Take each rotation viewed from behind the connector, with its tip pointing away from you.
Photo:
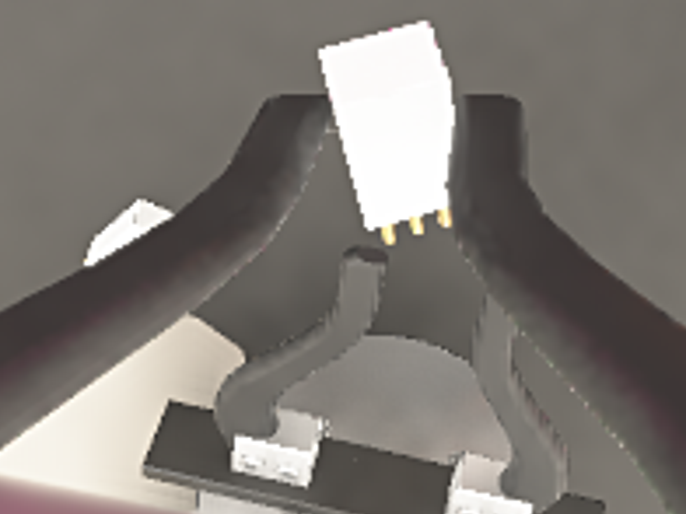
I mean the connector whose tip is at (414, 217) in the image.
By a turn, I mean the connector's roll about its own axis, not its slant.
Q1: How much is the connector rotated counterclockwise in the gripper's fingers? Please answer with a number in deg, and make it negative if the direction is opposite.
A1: 18
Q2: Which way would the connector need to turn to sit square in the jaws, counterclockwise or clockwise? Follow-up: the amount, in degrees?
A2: 18° clockwise
